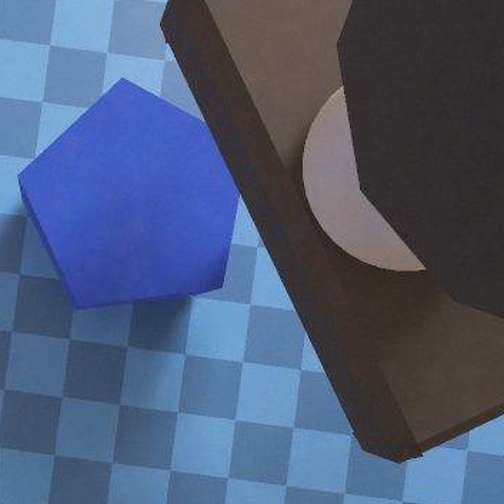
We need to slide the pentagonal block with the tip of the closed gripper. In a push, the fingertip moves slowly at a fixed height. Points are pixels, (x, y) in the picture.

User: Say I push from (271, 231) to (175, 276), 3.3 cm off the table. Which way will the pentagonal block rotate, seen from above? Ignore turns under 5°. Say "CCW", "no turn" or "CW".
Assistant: CW
